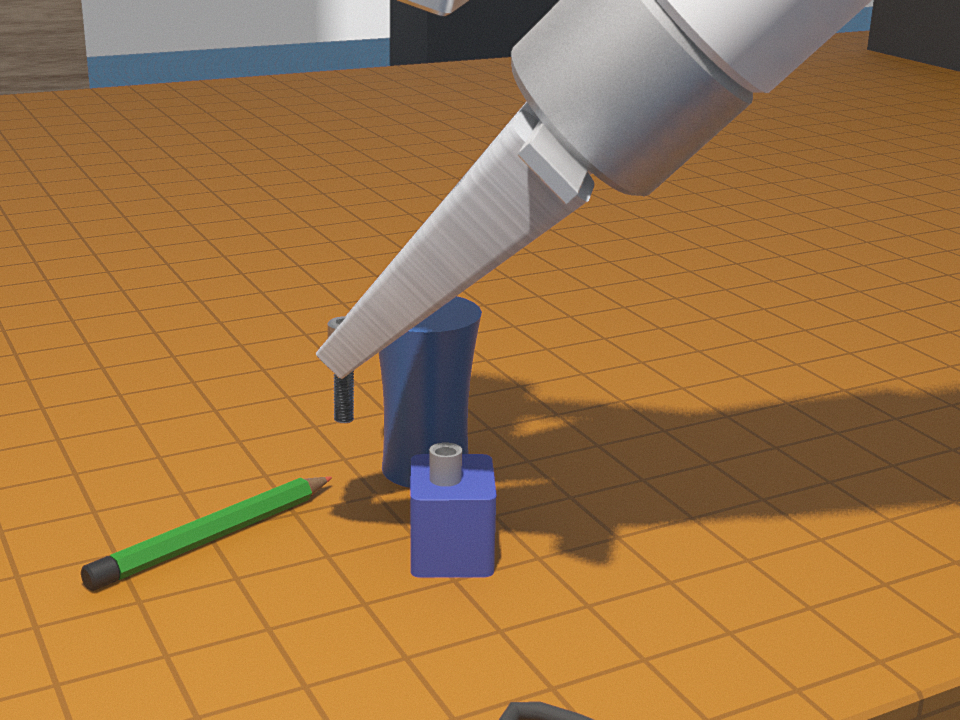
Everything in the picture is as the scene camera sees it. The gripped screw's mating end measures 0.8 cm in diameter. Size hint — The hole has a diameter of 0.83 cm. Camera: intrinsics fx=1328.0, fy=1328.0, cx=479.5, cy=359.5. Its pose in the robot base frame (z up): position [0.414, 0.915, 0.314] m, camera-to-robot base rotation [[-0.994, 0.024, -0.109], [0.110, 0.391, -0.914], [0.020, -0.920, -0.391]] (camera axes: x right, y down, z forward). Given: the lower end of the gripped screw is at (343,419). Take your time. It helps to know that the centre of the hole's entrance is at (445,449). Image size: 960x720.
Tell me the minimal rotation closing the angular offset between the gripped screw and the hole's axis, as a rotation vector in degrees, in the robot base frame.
[0, 1, 0]
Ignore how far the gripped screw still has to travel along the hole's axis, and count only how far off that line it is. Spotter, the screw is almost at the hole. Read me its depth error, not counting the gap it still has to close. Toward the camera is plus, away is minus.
-12.8 mm
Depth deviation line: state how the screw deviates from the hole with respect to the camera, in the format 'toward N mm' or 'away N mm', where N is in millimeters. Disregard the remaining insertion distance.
away 12.8 mm
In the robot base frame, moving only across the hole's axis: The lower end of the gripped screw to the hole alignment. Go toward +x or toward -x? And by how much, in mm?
38.7 mm -x
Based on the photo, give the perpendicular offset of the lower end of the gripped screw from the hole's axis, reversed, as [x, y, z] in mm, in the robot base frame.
[-38.7, 14.7, 0.0]
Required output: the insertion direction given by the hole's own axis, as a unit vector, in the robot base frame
[0.00, 0.00, -1.00]
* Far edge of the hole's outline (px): (445,444)
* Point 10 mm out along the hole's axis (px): (446,426)
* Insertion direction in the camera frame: [-0.02, 0.92, 0.39]
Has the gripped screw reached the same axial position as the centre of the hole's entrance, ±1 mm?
No
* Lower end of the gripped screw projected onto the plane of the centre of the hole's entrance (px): (344,435)
